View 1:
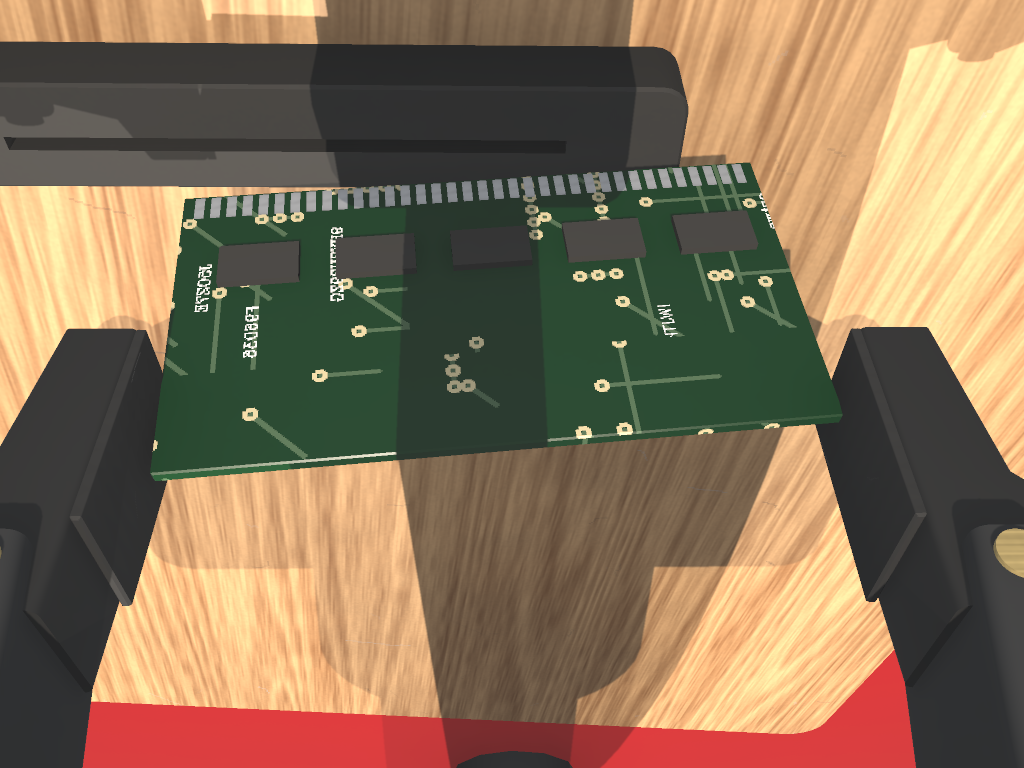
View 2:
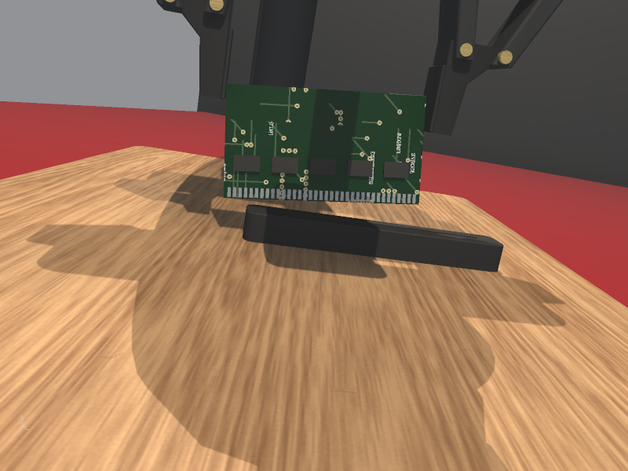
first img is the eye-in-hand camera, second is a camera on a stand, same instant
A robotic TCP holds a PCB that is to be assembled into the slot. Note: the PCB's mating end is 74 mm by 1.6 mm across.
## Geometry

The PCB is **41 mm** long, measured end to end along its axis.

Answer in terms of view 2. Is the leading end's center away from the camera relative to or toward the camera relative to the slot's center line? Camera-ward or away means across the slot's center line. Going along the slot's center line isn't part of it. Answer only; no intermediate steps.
Toward
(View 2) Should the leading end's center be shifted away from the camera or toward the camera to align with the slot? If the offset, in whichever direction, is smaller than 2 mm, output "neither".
Away
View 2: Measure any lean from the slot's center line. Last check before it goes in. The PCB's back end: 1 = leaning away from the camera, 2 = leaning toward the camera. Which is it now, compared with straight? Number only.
1
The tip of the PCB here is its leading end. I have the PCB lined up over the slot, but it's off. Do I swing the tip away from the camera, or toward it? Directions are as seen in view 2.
Away from the camera.
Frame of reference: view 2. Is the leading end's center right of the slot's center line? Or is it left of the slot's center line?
Left
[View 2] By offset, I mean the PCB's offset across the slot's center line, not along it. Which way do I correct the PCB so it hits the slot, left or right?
right
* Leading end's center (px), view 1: (473, 183)
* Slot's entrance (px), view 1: (287, 145)
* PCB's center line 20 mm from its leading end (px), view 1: (488, 299)
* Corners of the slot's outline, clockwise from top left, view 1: (12, 137), (557, 140), (556, 153), (18, 150)
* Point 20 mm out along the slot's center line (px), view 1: (262, 241)
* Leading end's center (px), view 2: (323, 201)
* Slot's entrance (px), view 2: (385, 225)
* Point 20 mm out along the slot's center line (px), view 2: (395, 173)
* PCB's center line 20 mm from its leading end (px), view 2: (325, 147)
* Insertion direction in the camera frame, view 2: [-0.16, 0.96, 0.23]
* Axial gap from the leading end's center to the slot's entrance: 5.7 mm
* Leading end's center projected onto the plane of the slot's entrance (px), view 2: (320, 215)
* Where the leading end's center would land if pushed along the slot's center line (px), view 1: (474, 158)
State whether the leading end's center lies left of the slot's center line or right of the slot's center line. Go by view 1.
Right
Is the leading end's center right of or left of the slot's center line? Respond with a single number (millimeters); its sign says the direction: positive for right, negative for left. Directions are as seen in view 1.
24.8
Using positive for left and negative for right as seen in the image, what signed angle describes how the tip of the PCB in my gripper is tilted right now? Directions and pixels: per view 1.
7°
